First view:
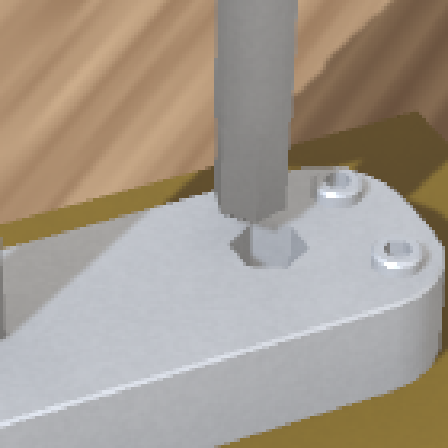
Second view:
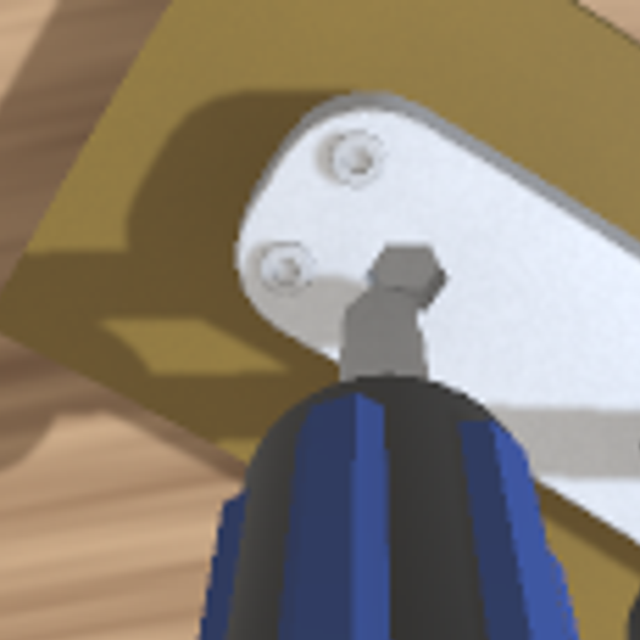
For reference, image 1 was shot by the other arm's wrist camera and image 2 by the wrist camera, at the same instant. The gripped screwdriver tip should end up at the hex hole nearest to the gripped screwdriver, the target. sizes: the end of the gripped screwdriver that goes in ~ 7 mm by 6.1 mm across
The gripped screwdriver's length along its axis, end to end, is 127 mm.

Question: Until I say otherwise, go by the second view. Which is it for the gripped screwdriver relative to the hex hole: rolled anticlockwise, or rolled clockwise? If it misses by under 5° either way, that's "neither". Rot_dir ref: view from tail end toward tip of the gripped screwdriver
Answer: Clockwise

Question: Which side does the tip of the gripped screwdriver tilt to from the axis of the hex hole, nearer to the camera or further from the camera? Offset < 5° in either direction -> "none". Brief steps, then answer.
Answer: Tip at [382, 320]
50 mm back along its center line: [388, 512]
If it were straight, that would be at [384, 529]
The difference has a component of 16.8 px nearer to the camera
At about 14.07 px/mm, that's 16.8 / 14.07 = 1.2 mm
Its tail end leans asin(1.2 / 50) = 1° that way, so its tip points further from the camera
Final answer: none

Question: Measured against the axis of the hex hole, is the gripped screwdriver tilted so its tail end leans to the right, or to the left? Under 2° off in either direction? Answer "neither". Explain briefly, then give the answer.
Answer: Tip at [382, 320]
50 mm back along its center line: [388, 512]
If it were straight, that would be at [384, 529]
The difference has a component of 4.2 px to the right
At about 15.46 px/mm, that's 4.2 / 15.46 = 0.3 mm
Its tail end leans asin(0.3 / 50) = 0° that way
Final answer: neither

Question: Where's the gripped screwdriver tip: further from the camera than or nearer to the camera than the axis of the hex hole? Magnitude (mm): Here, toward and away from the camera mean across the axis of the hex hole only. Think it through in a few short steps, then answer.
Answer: The second view: tip at [382, 320], hex hole at [406, 277]
The first view: tip at [250, 203], hex hole at [269, 245]
Let g be the gap along the axis, d the offset away from the second view's camera, and s the offset to the right in the second view
s ≈ -2.2 mm
In the second view it looks 3.7 mm out along the axis: 0.26 g + 0.97 d + 0.02 s = 3.7
In the first view it looks 3.9 mm out along the axis: 0.8 g + 0.29 d - 0.53 s = 3.9
Solving: g = 2.2 mm, d = 3.3 mm
Final answer: 3.3 mm further
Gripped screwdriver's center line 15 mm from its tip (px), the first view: [254, 67]
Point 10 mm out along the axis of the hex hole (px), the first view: [270, 155]
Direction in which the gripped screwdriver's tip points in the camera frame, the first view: [-0.07, 0.76, 0.65]
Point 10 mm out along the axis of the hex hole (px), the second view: [408, 307]
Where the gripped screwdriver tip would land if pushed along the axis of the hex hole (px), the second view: [382, 313]
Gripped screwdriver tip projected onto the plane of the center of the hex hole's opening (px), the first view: [249, 222]

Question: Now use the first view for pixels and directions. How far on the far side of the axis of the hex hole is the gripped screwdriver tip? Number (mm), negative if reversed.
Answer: +3.5
